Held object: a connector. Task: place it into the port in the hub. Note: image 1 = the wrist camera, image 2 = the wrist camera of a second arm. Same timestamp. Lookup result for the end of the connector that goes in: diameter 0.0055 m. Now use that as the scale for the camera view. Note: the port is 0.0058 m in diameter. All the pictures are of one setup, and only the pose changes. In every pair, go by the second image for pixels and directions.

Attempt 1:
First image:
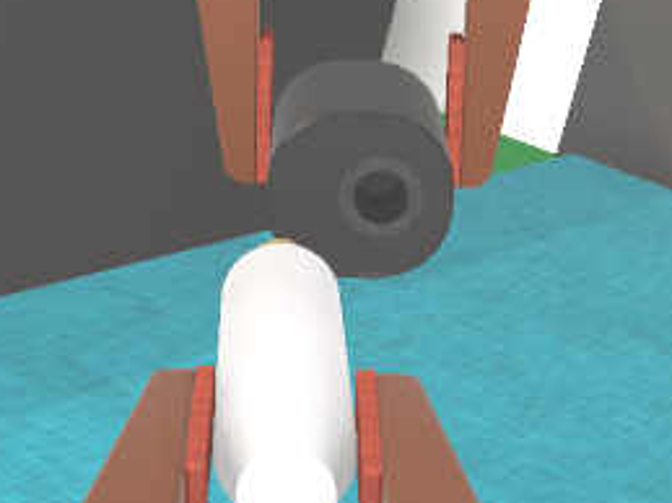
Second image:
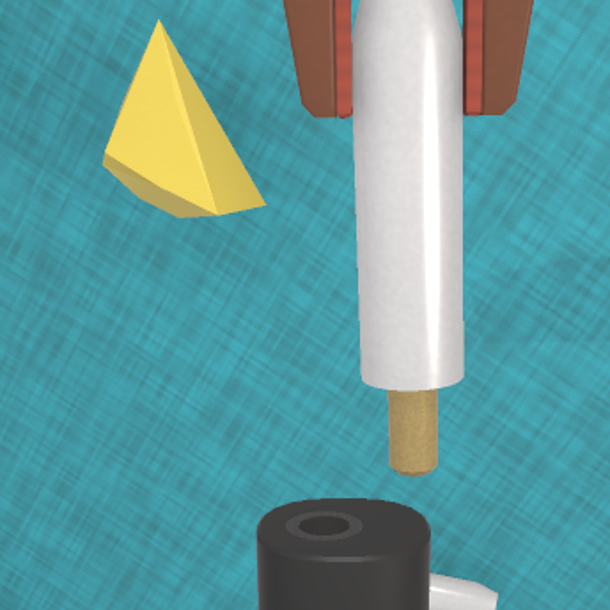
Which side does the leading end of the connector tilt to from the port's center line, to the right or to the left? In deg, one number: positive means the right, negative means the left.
+2.1

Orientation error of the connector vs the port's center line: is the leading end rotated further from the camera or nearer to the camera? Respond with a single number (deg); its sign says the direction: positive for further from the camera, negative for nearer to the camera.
+0.4

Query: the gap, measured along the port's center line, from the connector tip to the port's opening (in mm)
4.4 mm

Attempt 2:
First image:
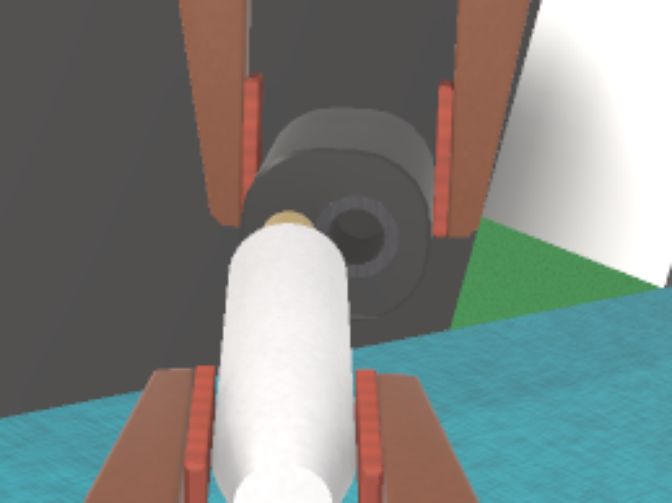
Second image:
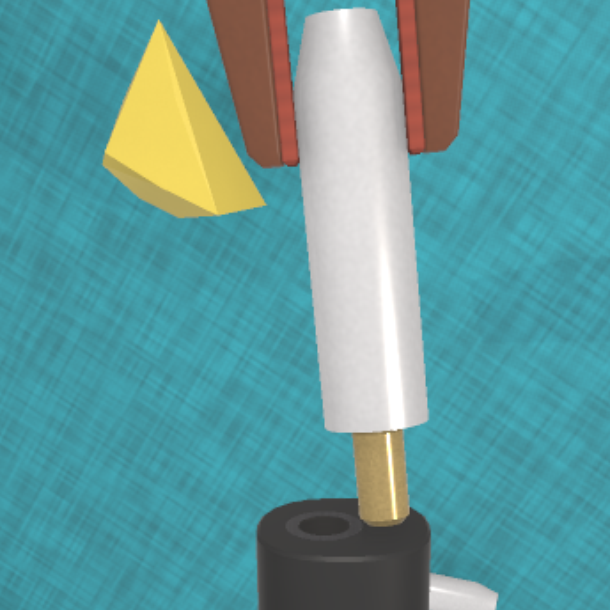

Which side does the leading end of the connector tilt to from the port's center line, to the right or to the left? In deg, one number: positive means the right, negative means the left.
+5.3

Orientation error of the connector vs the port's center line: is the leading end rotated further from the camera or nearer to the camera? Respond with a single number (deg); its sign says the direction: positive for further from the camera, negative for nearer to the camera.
-8.2

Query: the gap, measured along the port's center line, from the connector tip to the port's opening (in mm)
0.5 mm

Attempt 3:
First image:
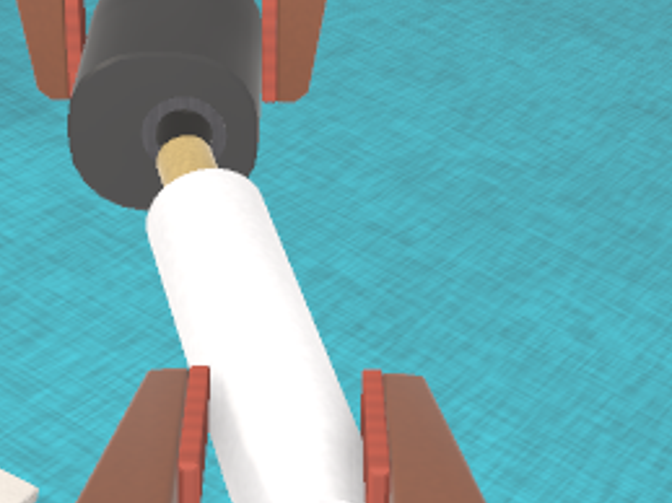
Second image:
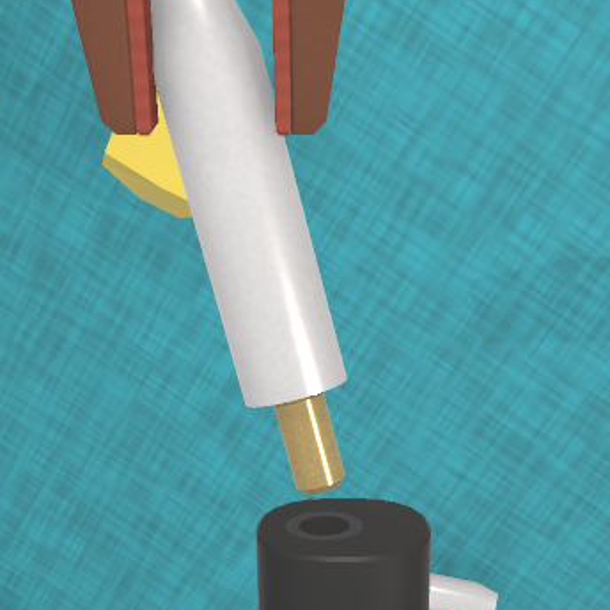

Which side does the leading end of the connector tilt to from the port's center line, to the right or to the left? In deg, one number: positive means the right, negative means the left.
+14.4

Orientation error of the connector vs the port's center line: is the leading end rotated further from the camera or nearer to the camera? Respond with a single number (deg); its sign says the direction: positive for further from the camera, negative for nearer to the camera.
-6.8

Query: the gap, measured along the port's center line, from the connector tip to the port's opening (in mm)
4.4 mm

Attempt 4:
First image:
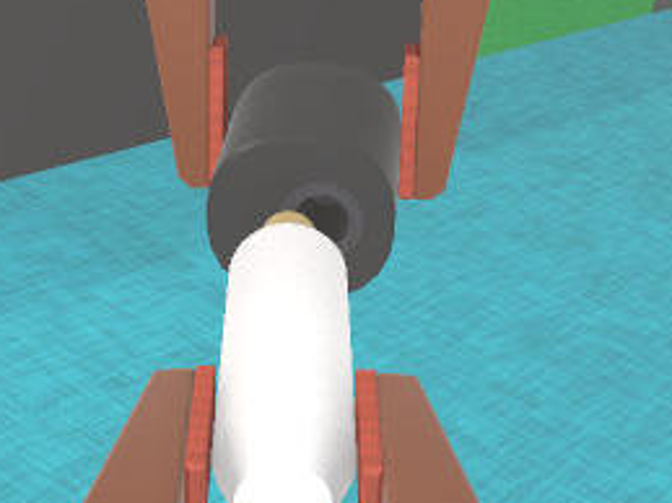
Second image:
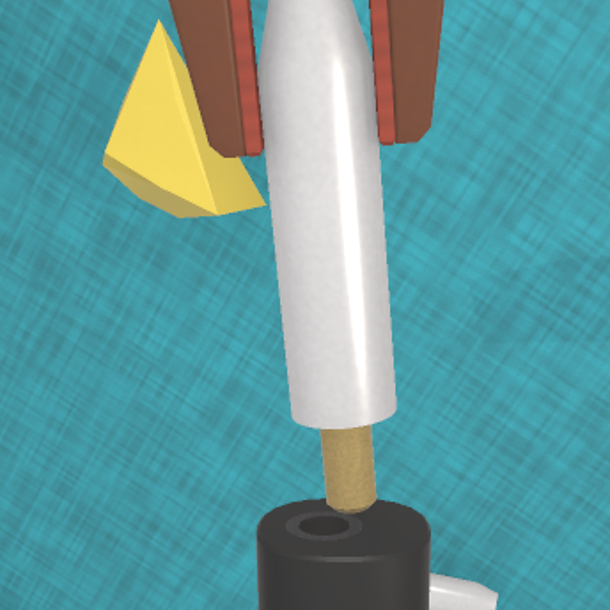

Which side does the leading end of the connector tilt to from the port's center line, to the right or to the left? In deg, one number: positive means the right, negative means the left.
+4.6

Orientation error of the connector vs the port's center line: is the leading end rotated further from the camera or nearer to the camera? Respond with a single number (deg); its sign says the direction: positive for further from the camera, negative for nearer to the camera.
+1.6

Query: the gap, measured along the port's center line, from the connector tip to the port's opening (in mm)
2.0 mm
